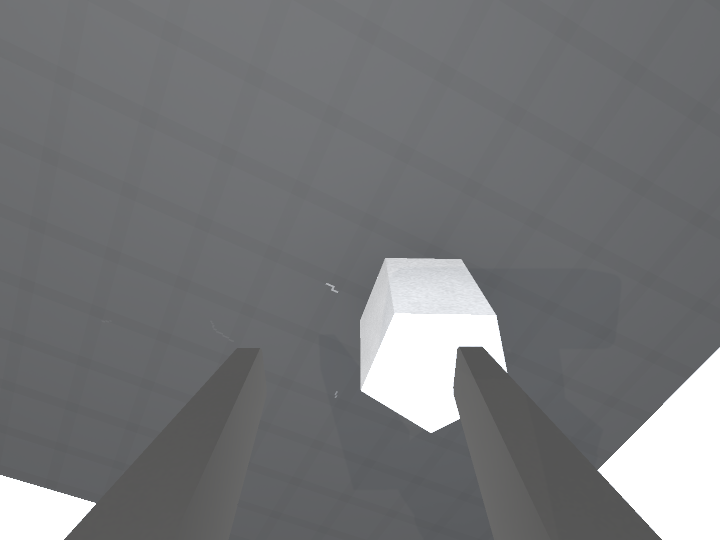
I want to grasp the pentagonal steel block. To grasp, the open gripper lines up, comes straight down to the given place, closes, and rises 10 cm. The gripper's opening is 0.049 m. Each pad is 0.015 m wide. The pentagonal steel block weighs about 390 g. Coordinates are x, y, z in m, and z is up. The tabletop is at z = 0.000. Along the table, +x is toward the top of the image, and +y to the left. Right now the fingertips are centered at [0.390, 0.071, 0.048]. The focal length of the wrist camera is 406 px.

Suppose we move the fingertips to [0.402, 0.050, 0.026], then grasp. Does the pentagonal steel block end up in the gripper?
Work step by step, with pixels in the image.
Open fingertips: [347, 289] and [513, 288]
Their height above the table: 0.026 m
Way in: clear.
The fingers overlap it by 0.014 m from their tips.
Width at the pads: 0.031 m
Once gripped, the pads press on it about 20° from head-on.
Weight: about 390 g
Center of mass: [427, 333], 0.017 m horizontally from the middle of where it's gripped
The pads can hold that.
Answer: Yes

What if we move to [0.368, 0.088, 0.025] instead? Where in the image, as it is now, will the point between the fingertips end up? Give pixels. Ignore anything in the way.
[306, 377]
